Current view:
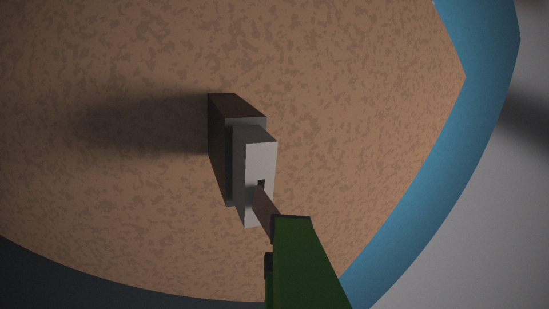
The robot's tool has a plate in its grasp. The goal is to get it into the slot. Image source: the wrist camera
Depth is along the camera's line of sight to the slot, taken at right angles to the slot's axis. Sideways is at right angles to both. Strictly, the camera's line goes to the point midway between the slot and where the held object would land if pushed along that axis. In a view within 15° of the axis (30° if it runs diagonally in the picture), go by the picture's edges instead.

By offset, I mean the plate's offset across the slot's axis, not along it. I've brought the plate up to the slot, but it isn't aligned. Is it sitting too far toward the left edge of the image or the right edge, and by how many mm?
The left edge, 4 mm

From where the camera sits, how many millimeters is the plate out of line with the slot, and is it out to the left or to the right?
4 mm, to the left
